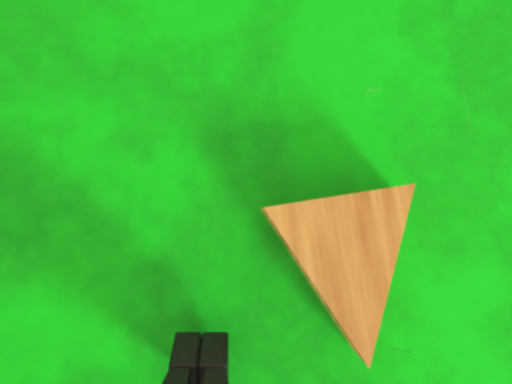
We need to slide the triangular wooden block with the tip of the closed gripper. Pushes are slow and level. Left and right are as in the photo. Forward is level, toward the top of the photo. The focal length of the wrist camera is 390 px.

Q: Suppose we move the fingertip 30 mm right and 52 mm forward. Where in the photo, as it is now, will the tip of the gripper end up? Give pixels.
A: (287, 205)

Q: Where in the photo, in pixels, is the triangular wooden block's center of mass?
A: (341, 249)

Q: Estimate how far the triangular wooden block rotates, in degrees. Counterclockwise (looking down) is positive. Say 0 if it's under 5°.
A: -33
